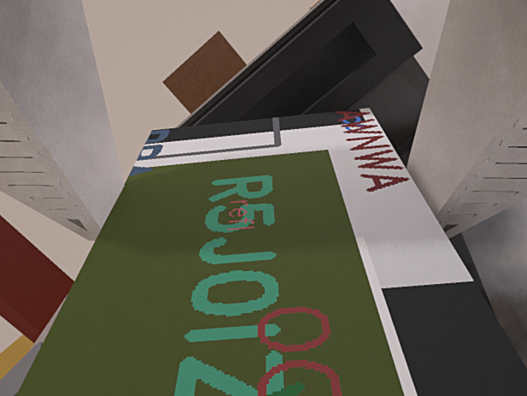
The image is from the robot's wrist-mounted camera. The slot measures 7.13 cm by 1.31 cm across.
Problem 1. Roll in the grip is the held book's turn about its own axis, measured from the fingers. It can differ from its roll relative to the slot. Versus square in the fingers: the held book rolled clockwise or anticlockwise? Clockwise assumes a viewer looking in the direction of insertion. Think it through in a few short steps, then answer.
Across its leading end, its midline runs from (155, 143) to (368, 122)
Square in the fingers, that would run from (153, 132) to (367, 133)
So it's rolled about 7° anticlockwise
Final answer: Anticlockwise

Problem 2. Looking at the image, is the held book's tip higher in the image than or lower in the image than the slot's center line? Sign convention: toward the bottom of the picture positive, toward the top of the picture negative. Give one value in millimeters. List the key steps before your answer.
Leading end at (260, 133), slot at (279, 109)
Gap along the axis ≈ 13.5 mm
Pushed straight in, it lands at (260, 124)
Its miss has a component of 15.0 px toward the bottom of the picture
Scale that way ≈ 2.92 px/mm
Offset = 15.0 / 2.92 = 5.1 mm
Final answer: 5.1

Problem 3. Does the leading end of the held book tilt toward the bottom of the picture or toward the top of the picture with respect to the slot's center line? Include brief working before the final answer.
Leading end at (260, 133)
50 mm back along its center line: (261, 223)
If it were straight, that would be at (263, 185)
The difference has a component of 40.2 px toward the bottom of the picture
At about 4.31 px/mm, that's 40.2 / 4.31 = 9.3 mm
Its rear end leans asin(9.3 / 50) = 11° that way, so its leading end points toward the top of the picture
Final answer: Up

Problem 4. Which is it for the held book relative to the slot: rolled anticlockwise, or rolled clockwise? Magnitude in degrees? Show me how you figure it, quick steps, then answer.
Across its leading end, its midline runs from (155, 143) to (368, 122)
Matched to the slot, that would run from (184, 192) to (350, 63)
So it's rolled about 34° clockwise
Final answer: 34 deg clockwise
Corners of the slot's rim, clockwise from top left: (189, 160), (352, 21), (376, 54), (214, 187)
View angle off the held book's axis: 23 deg
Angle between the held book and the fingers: 71 deg
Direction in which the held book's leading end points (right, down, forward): [0.00, -0.51, 0.86]
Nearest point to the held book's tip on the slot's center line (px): (281, 116)
